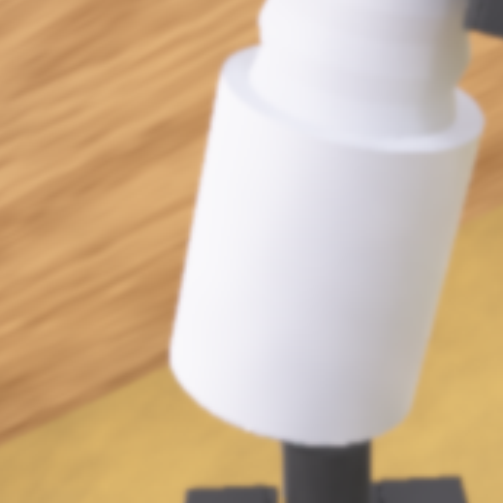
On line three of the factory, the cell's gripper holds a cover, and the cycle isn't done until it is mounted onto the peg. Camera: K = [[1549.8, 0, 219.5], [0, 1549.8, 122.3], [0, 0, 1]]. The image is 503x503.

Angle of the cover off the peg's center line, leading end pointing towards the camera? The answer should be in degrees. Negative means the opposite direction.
-3
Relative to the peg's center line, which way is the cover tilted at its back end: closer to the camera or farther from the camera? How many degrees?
closer, 3°
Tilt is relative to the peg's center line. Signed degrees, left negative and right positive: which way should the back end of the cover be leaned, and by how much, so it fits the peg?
-12°
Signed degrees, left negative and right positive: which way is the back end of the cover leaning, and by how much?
+12°
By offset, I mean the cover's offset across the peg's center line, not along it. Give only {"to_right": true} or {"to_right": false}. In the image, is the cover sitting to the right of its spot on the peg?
{"to_right": false}
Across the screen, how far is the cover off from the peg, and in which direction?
2.3 mm to the left
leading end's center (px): (291, 374)
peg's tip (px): (326, 431)
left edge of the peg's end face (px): (280, 432)
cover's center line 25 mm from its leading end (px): (365, 35)
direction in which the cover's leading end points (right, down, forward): [-0.17, 0.91, 0.39]
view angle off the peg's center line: 59°
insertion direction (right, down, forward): [0.04, 0.94, 0.33]
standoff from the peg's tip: 4.8 mm
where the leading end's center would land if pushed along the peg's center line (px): (293, 435)
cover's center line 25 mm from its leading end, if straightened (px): (281, 22)
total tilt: 13°
